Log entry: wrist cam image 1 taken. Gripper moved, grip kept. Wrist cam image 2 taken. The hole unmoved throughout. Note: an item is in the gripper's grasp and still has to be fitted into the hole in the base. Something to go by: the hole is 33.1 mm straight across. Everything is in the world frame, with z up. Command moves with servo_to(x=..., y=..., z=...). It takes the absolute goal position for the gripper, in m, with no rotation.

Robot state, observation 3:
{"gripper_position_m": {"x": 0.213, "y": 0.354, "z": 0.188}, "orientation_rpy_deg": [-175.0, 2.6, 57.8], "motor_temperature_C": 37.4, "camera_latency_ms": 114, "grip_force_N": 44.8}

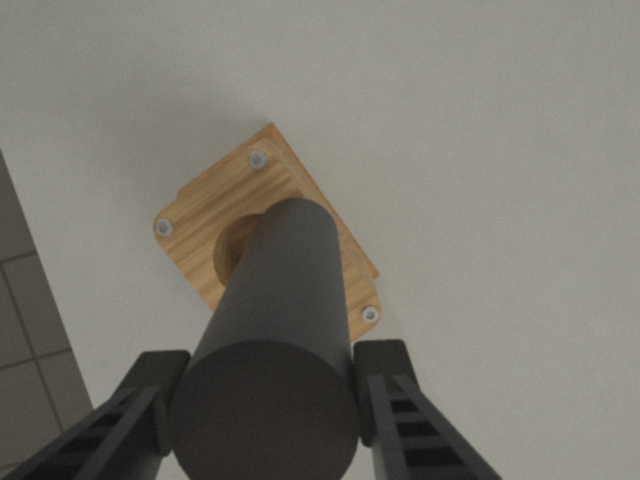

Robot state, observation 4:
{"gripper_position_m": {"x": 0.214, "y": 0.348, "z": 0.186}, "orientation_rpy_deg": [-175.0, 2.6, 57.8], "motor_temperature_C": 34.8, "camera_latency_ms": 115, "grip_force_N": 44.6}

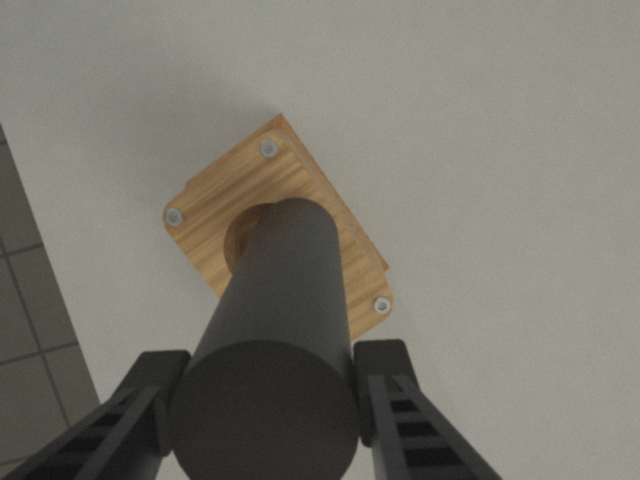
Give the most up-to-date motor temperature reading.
34.8 C

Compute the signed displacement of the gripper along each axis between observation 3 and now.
{"x": 0.001, "y": -0.006, "z": -0.002}
